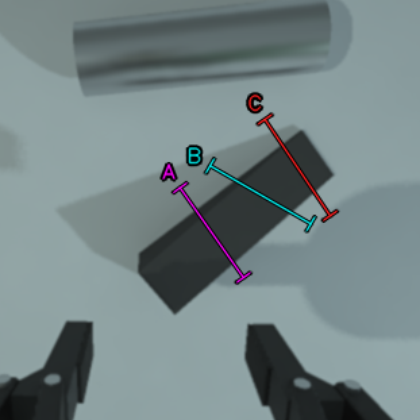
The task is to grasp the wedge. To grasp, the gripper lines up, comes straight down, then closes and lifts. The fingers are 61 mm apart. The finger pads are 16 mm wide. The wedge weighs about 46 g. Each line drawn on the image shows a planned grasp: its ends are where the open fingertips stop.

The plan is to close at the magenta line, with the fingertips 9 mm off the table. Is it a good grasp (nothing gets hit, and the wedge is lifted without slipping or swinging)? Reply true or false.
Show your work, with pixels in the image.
Open fingertips: (180, 187) and (243, 277)
Way in: clear.
The fingers overlap it by 12 mm from their tips.
Width at the pads: 29 mm
Once gripped, the pads press on it head-on.
Weight: about 46 g
Center of mass: (213, 236), 0 mm horizontally from the middle of where it's gripped
The pads can hold that.
Answer: true
